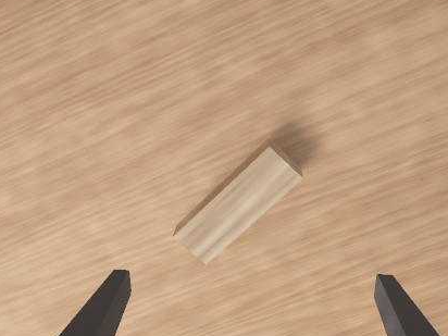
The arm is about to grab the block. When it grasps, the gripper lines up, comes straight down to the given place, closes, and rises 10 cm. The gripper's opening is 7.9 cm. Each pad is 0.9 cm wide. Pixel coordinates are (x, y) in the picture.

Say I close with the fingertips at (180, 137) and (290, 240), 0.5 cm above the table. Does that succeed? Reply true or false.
true
